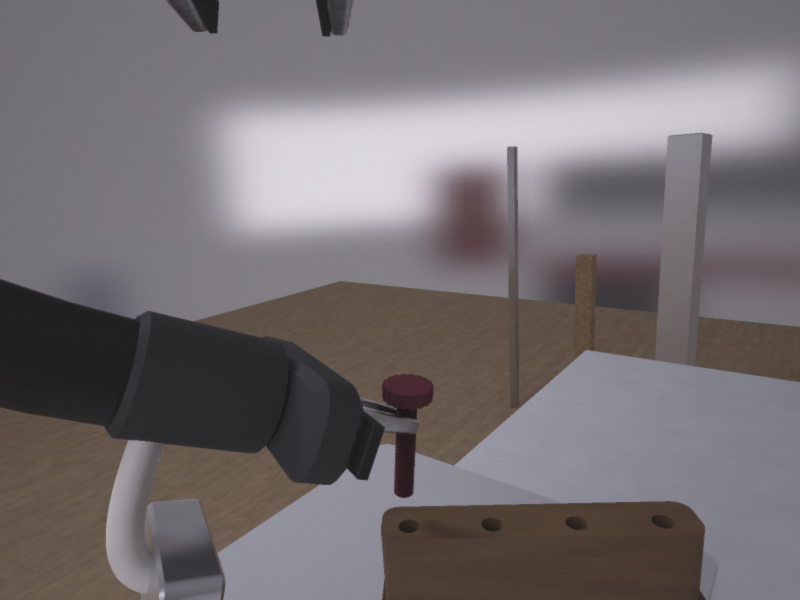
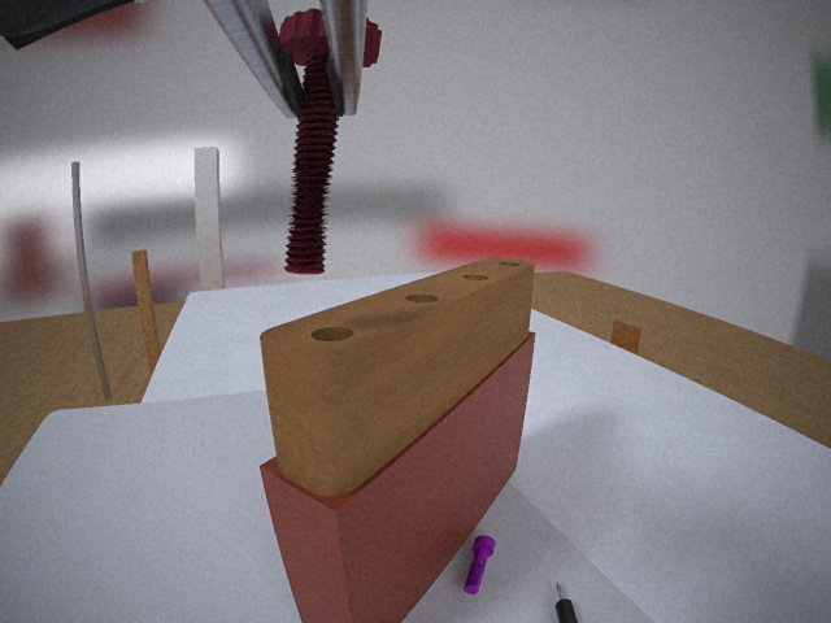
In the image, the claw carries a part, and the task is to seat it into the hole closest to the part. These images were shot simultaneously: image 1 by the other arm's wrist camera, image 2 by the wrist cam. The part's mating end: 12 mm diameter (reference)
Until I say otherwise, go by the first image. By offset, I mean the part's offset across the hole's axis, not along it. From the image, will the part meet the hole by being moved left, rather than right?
No

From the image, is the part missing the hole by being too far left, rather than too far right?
Yes

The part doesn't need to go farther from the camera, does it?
No, it doesn't.

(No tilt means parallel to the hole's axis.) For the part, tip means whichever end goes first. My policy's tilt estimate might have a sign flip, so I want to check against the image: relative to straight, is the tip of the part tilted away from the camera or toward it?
The tip is tilted away from the camera.

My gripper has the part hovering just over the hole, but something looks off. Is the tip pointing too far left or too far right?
Too far left.
